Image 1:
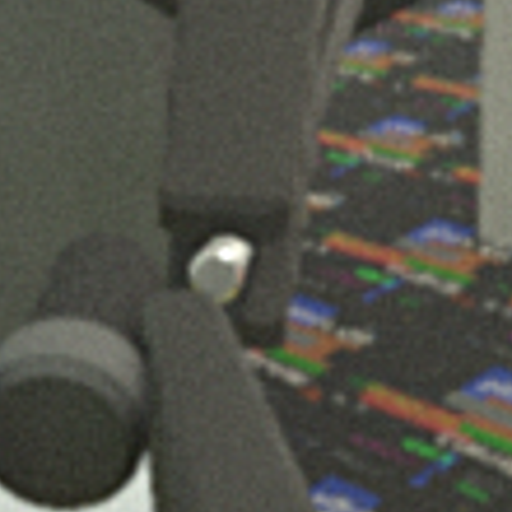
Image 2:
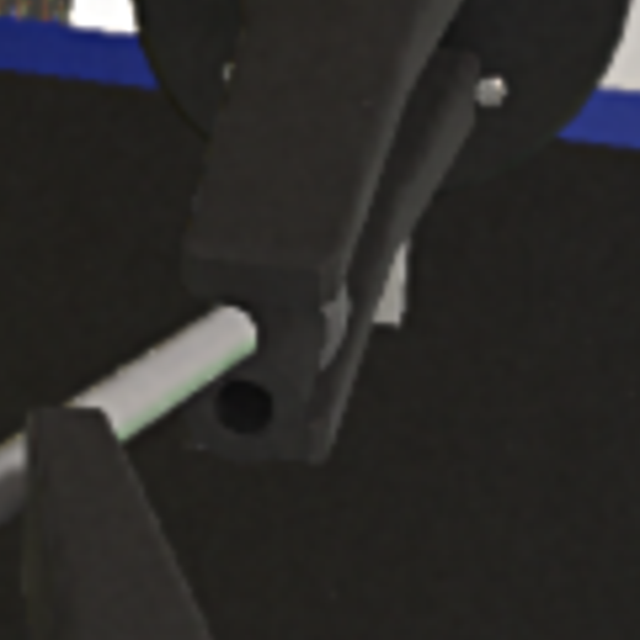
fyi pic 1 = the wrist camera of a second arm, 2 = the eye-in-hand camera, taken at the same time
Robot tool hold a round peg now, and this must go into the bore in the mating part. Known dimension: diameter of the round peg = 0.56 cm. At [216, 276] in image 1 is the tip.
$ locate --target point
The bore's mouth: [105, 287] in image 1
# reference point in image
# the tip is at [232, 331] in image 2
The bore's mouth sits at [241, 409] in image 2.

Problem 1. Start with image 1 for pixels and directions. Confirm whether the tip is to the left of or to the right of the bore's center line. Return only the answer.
right

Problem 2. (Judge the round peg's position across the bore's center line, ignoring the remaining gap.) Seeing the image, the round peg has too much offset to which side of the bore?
The right

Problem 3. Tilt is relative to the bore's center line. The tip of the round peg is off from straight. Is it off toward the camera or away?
toward

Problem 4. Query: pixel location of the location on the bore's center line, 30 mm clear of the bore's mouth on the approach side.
[137, 191]

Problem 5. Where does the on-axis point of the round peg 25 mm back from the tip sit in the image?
[222, 263]

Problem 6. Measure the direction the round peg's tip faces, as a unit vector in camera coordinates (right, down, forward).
[-0.14, 0.03, -0.99]

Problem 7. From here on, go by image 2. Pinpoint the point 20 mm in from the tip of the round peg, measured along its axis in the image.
[126, 401]

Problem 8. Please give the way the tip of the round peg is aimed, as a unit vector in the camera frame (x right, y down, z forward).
[0.62, -0.32, 0.72]

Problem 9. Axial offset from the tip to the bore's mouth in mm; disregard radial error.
5.9 mm

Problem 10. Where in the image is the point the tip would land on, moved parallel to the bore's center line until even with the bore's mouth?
[241, 310]

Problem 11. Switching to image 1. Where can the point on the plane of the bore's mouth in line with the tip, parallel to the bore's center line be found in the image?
[212, 298]
